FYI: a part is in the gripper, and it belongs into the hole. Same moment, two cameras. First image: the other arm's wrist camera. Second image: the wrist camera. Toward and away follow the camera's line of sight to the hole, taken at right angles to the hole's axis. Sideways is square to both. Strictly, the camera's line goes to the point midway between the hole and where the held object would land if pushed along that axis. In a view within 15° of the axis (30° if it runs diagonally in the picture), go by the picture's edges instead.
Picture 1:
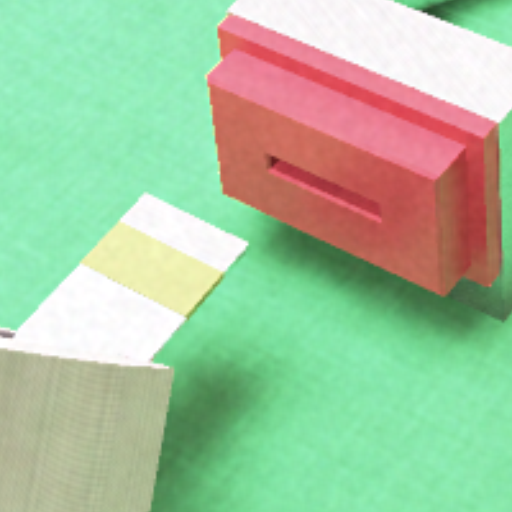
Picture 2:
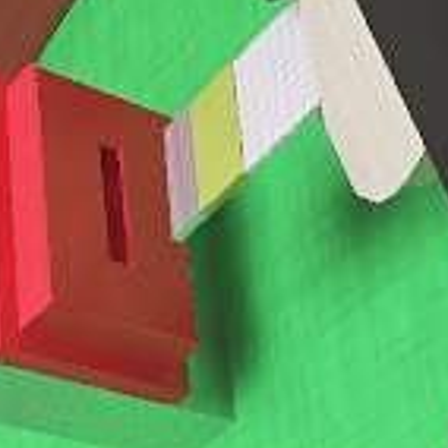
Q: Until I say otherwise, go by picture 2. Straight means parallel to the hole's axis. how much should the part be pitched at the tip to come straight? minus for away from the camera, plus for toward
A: -2°
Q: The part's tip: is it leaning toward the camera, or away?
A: toward
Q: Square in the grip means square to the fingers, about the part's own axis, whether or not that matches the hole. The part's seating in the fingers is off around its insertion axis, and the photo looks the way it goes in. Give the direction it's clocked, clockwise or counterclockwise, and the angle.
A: clockwise, 23°
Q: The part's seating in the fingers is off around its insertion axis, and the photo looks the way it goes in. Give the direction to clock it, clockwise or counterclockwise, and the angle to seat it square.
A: counterclockwise, 23°
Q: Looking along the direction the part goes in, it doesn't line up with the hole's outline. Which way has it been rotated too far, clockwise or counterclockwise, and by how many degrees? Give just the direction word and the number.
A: clockwise 3
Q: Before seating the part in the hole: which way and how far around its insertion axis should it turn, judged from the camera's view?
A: counterclockwise 3°
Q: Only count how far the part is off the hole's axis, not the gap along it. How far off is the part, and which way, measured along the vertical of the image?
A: 2.4 mm toward the bottom
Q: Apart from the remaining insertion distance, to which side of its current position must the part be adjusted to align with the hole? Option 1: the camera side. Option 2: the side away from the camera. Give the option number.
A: 2
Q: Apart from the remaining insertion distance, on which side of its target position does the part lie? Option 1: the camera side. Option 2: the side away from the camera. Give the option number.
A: 1
